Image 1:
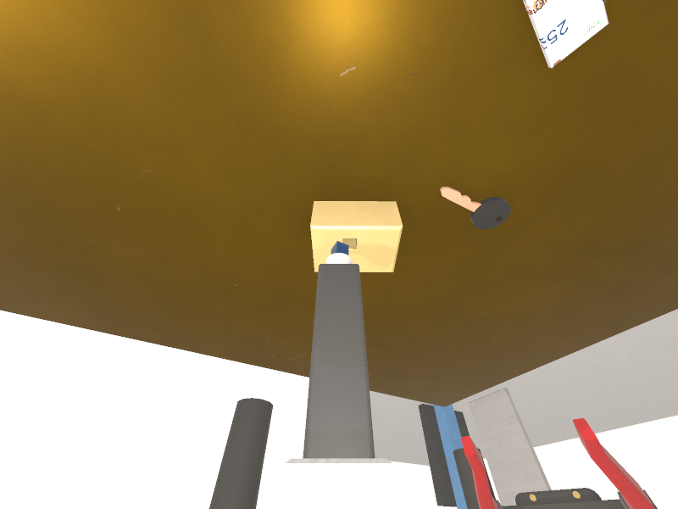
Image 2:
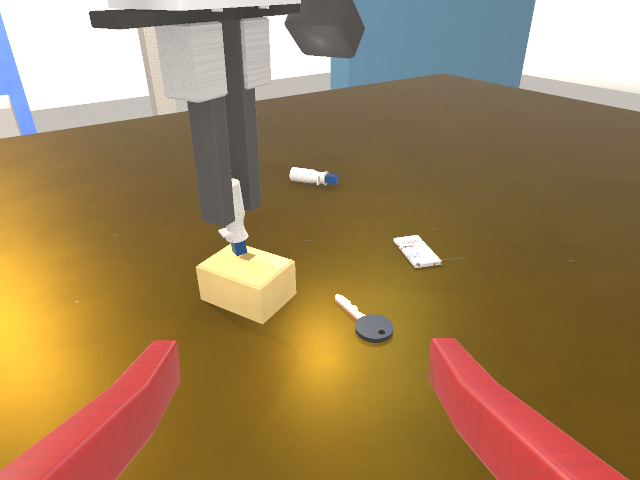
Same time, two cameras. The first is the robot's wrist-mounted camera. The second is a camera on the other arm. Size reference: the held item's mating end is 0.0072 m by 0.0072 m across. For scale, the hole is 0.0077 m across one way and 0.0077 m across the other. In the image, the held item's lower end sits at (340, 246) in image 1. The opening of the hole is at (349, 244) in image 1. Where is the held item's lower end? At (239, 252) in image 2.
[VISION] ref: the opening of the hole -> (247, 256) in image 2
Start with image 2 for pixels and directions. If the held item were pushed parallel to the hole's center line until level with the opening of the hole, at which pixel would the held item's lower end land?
(240, 254)

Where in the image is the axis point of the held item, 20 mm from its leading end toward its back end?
(234, 224)

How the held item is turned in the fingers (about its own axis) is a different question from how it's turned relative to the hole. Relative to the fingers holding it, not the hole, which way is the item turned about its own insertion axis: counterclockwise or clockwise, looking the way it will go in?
Clockwise

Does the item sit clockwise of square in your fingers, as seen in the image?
Yes

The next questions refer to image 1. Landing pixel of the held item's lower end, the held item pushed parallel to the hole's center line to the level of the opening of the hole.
(340, 244)

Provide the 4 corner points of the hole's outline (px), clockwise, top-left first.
(342, 238), (357, 238), (356, 249), (342, 249)

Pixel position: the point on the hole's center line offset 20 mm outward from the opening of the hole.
(350, 270)

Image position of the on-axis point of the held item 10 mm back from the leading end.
(339, 260)

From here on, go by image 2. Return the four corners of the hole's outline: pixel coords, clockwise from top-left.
(238, 257), (246, 251), (256, 255), (248, 260)

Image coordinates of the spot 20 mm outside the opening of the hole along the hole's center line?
(244, 227)

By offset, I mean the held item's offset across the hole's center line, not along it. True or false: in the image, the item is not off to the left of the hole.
False

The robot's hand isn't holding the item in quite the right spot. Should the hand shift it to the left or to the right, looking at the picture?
It should shift it to the right.

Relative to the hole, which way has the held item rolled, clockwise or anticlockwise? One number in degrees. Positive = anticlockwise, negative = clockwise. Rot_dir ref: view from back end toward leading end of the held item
-28

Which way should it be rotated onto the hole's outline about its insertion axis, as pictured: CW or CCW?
CCW

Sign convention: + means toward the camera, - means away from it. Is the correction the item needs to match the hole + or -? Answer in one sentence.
The correction is +.
